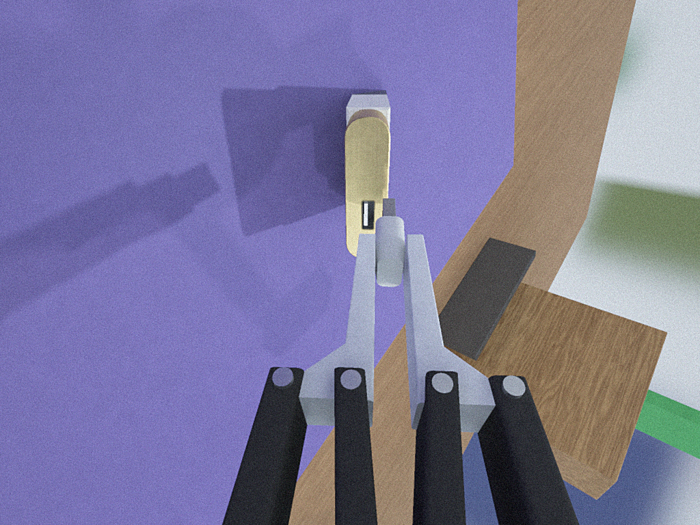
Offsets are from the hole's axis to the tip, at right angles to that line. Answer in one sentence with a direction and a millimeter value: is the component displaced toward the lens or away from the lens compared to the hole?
It is displaced 6 mm toward the lens.

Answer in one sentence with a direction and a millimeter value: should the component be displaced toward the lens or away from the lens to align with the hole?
It should be displaced 6 mm away from the lens.

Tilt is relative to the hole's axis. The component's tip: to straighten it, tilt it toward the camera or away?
Away, by 18°.

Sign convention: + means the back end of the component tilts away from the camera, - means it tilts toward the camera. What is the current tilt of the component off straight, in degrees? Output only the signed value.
+18

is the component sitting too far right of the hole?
yes

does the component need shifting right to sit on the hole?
no
